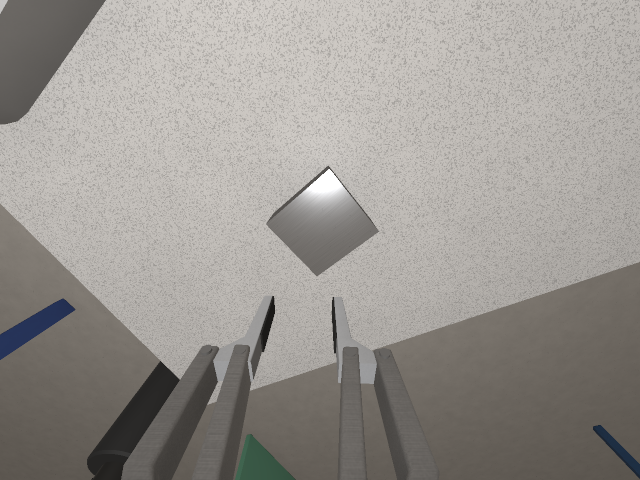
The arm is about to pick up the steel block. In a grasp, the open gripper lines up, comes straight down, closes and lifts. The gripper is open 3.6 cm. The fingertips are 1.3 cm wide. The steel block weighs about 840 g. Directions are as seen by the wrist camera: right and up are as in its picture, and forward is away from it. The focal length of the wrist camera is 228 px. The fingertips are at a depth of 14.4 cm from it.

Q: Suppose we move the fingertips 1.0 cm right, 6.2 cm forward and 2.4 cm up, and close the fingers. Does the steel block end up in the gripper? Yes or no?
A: No

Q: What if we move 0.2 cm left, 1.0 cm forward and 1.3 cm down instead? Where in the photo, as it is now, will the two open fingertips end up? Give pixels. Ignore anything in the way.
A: [274, 319] and [327, 320]

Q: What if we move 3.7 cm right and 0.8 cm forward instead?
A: [332, 300] and [387, 301]

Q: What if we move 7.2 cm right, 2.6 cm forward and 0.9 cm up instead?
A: [378, 281] and [426, 282]
